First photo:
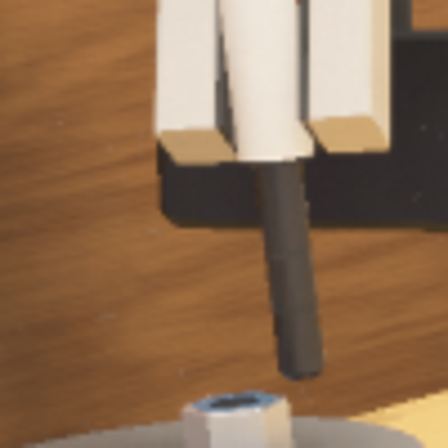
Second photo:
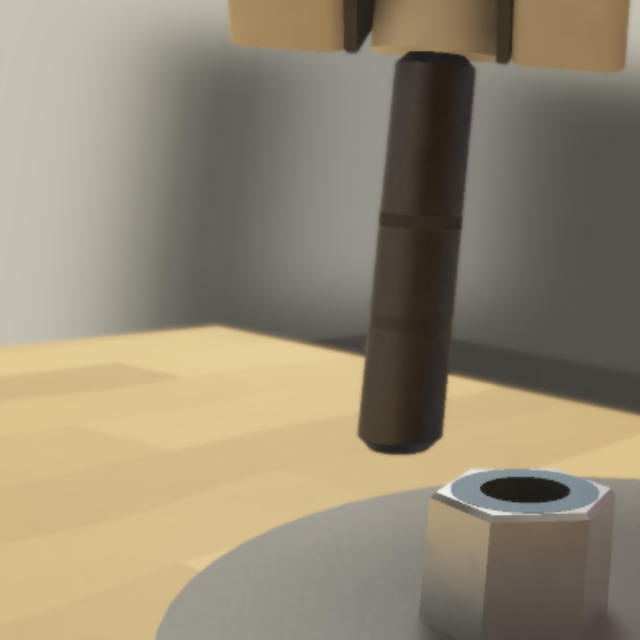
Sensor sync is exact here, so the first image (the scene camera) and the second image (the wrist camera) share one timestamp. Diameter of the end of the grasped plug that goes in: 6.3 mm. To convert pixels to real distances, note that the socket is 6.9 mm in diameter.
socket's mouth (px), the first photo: (234, 402)
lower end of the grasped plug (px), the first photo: (303, 376)
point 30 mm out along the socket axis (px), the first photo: (207, 183)
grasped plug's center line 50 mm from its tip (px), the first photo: (258, 8)
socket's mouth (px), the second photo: (525, 490)
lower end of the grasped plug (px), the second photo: (399, 447)
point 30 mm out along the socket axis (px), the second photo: (557, 99)
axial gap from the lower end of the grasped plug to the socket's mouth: 3 mm
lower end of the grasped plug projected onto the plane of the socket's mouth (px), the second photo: (395, 486)
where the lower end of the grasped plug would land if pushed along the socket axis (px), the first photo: (305, 397)
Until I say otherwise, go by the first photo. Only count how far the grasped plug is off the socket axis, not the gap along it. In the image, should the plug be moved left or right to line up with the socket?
Left
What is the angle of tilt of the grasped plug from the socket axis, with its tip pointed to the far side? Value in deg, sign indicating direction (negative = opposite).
0
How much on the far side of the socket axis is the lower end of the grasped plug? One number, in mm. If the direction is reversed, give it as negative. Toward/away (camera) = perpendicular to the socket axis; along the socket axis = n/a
-2
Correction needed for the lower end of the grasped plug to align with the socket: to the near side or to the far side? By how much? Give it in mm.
far side, 2 mm
